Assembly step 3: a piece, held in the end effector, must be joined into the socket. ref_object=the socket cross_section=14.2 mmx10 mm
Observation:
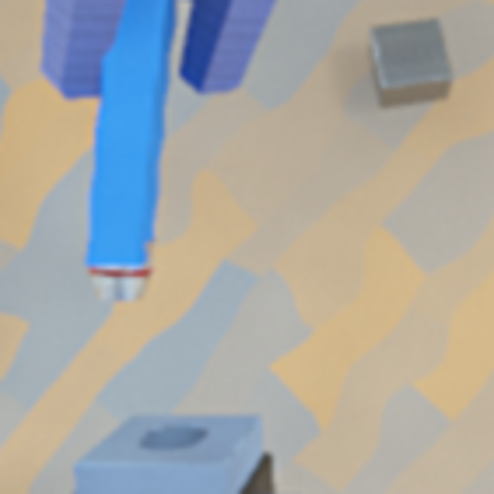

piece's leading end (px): [120, 296]
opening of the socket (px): [173, 436]
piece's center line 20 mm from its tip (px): [128, 170]
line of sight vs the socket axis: 74°
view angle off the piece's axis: 82°
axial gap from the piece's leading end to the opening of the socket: 22.3 mm
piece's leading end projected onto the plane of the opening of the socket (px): [129, 430]
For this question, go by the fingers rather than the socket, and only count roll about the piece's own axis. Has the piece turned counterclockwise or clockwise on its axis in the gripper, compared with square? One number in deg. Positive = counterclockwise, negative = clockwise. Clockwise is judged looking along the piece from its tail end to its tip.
-32
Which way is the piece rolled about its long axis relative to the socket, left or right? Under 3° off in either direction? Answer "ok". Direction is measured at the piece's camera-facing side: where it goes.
right
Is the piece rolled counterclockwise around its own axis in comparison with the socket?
yes
